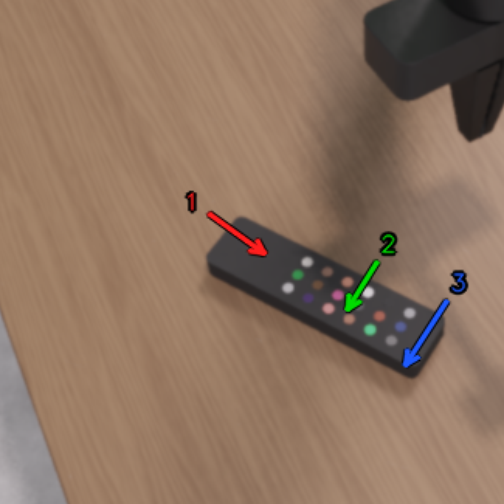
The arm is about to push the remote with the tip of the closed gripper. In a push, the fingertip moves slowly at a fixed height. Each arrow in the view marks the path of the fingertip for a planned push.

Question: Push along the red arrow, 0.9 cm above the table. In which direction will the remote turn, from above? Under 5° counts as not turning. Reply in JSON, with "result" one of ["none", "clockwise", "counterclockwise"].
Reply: {"result": "none"}
